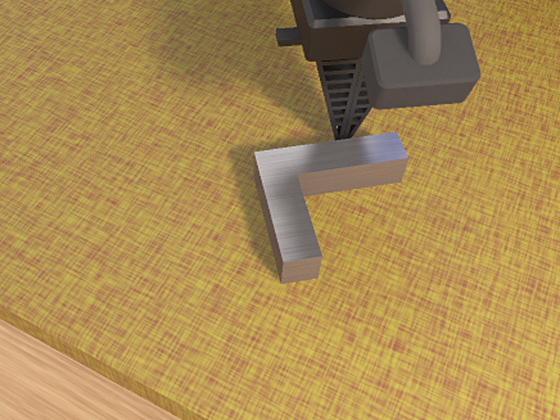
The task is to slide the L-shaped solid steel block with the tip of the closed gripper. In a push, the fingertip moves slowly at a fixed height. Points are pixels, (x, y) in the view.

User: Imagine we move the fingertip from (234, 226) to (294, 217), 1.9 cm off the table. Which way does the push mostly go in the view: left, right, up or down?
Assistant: right

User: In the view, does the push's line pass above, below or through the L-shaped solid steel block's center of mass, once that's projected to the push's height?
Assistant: Below it

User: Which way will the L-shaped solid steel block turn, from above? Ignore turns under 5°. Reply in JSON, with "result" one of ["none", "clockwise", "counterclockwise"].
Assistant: {"result": "counterclockwise"}
